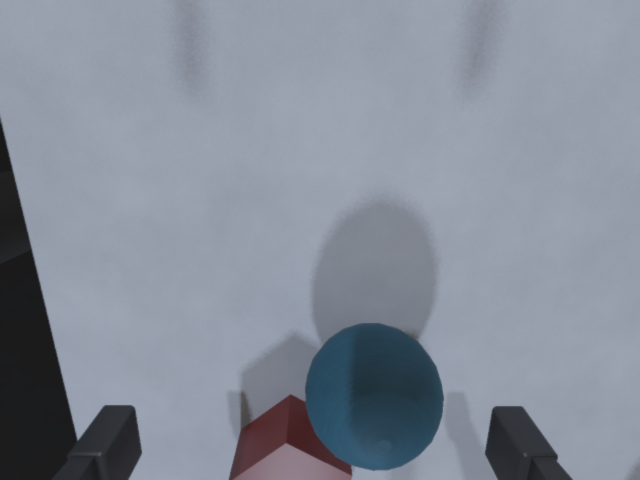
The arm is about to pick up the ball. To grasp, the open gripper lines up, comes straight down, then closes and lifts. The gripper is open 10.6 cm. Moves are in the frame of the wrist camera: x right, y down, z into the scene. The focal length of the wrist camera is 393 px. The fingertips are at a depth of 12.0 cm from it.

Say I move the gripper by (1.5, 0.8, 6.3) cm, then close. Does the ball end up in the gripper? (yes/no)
yes

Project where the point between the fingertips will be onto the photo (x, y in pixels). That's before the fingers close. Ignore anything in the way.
(349, 382)

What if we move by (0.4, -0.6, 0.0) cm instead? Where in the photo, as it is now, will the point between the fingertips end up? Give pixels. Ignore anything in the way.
(329, 411)

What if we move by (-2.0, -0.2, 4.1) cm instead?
(268, 378)
